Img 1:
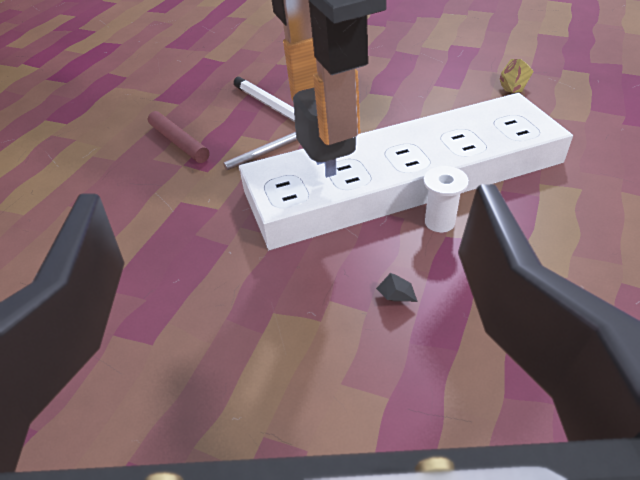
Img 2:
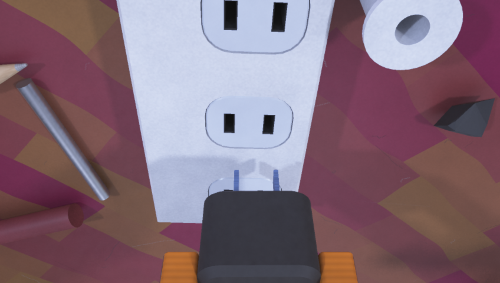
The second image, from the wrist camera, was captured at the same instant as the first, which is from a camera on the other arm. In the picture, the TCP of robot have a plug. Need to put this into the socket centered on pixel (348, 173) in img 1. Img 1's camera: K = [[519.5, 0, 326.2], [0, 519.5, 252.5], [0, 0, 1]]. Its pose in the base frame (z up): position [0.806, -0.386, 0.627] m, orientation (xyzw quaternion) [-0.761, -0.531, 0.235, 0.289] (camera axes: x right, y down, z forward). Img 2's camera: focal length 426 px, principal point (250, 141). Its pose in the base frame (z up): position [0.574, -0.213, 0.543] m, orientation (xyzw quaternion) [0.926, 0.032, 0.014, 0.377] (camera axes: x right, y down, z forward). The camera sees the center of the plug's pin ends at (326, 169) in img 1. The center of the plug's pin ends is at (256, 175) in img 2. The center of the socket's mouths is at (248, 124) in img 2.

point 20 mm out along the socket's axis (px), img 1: (347, 144)
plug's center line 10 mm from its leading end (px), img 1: (325, 154)
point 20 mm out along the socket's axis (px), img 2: (248, 170)
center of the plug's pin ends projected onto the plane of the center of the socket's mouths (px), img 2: (255, 154)
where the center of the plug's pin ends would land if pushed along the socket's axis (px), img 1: (327, 183)
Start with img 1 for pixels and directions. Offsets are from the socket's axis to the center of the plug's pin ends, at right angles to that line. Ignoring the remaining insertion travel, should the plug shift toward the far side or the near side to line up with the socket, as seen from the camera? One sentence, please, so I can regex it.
It should shift toward the far side.
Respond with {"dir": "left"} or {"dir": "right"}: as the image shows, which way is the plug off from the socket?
{"dir": "left"}
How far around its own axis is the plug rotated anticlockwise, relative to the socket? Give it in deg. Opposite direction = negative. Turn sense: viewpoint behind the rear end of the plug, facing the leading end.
2
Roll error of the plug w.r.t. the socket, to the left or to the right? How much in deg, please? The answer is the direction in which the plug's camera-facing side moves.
2° right
